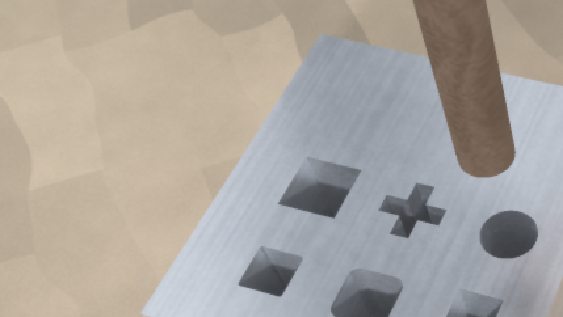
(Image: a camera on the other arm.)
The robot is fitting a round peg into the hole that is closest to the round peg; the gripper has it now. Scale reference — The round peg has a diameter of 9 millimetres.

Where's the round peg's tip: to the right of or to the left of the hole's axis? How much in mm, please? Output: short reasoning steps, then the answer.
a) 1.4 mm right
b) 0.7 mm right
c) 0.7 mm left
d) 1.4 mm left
Leading end at (487, 158), hole at (508, 234)
Gap along the axis ≈ 21.1 mm
Pushed straight in, it lands at (505, 236)
Its miss has a component of 4.1 px left
Scale that way ≈ 5.79 px/mm
Offset = 4.1 / 5.79 = 0.7 mm
=> c
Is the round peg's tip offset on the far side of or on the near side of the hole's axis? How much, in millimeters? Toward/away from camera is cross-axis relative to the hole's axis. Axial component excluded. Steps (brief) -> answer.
Leading end at (487, 158), hole at (508, 234)
Gap along the axis ≈ 21.1 mm
Pushed straight in, it lands at (505, 236)
Its miss has a component of 1.4 px to the near side
Scale that way ≈ 4.69 px/mm
Offset = 1.4 / 4.69 = 0.3 mm
=> Near side, 0.3 mm
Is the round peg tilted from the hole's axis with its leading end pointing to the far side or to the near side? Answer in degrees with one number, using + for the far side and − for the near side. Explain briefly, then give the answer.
If it were straight, the round peg would be seen about 40° from end-on
It's seen about 40° from end-on
Its tail end leans 40 - 40 = 0°
=> 0
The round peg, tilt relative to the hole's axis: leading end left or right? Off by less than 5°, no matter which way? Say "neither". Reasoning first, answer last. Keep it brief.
Leading end at (487, 158)
20 mm back along its center line: (465, 65)
If it were straight, that would be at (465, 65)
The difference has a component of 0.9 px left
At about 7.31 px/mm, that's 0.9 / 7.31 = 0.1 mm
Its tail end leans asin(0.1 / 20) = 0° that way
=> neither
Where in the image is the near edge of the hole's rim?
(514, 258)
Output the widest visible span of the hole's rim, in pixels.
59 px
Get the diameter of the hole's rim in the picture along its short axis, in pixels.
48 px
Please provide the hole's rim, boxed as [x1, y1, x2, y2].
[479, 210, 538, 258]
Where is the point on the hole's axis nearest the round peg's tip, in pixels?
(491, 156)
